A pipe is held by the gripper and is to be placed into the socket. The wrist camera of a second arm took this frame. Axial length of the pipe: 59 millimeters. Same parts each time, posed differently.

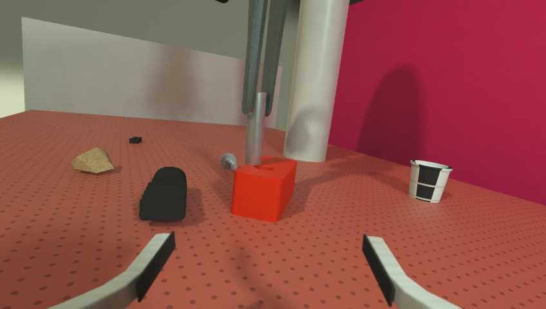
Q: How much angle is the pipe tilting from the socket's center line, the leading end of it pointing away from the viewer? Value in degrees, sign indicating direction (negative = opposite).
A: 2
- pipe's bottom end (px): (253, 163)
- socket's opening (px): (264, 167)
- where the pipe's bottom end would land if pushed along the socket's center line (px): (253, 163)
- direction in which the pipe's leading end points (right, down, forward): [-0.08, 0.97, 0.21]

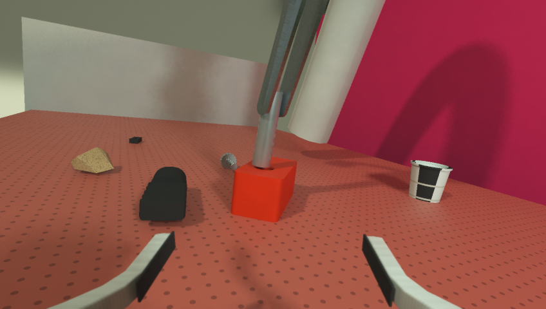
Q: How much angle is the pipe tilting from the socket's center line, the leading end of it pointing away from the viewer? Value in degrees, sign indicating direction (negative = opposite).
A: 1
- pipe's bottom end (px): (260, 165)
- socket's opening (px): (264, 167)
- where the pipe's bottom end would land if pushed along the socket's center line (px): (260, 168)
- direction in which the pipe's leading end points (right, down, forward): [-0.18, 0.96, 0.20]

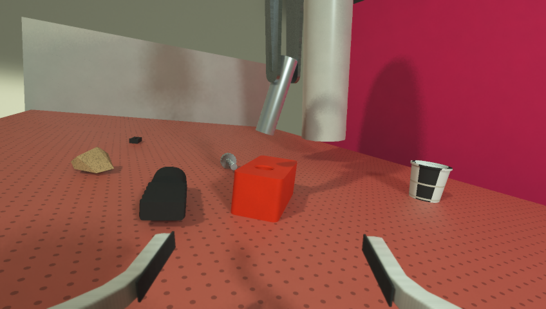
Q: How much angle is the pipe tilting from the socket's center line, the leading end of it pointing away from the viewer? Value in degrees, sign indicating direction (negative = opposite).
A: -3
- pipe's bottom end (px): (264, 132)
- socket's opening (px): (264, 167)
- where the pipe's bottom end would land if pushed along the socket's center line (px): (260, 168)
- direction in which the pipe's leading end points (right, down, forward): [-0.31, 0.94, 0.12]

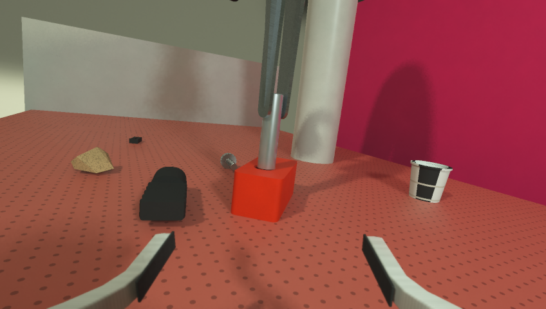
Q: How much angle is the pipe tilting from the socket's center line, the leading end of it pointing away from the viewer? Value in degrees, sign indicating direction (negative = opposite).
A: -2
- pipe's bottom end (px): (266, 167)
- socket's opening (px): (264, 167)
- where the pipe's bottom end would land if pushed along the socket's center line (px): (266, 168)
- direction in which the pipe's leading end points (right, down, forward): [-0.12, 0.98, 0.14]

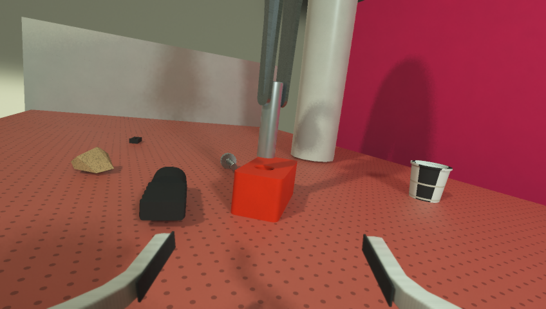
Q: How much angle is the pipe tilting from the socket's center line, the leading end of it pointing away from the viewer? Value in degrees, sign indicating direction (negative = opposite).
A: 0
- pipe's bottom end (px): (265, 156)
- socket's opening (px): (264, 167)
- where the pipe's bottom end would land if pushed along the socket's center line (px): (264, 167)
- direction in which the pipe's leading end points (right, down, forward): [-0.12, 0.98, 0.18]

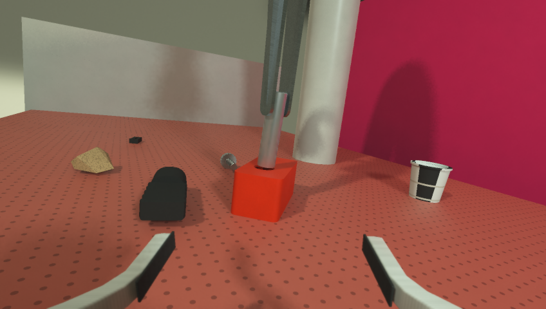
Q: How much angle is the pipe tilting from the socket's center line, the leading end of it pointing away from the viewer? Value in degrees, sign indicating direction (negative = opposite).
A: 3
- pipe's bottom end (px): (265, 165)
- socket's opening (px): (264, 167)
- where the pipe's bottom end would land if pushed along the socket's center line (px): (265, 168)
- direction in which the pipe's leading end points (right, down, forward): [-0.17, 0.96, 0.24]

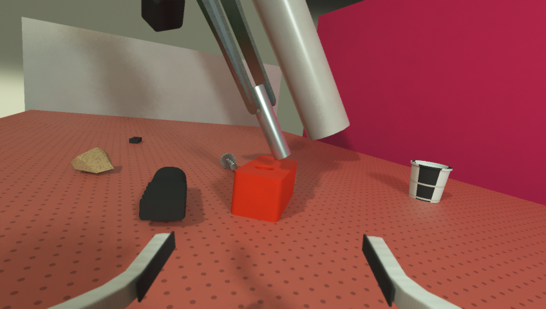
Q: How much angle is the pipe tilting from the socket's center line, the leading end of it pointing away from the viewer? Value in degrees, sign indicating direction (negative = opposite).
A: 1
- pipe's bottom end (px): (282, 156)
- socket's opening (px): (264, 167)
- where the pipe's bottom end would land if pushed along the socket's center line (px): (281, 169)
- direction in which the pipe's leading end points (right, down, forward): [0.38, 0.91, 0.18]

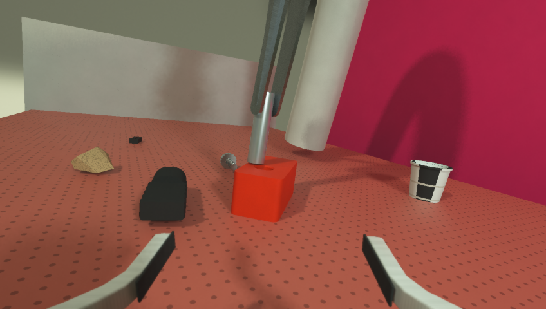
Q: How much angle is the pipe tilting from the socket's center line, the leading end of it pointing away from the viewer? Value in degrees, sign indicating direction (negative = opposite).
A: -4
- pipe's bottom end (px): (255, 162)
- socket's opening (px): (264, 167)
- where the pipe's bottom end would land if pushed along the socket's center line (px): (255, 164)
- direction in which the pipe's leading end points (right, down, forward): [-0.16, 0.98, 0.10]
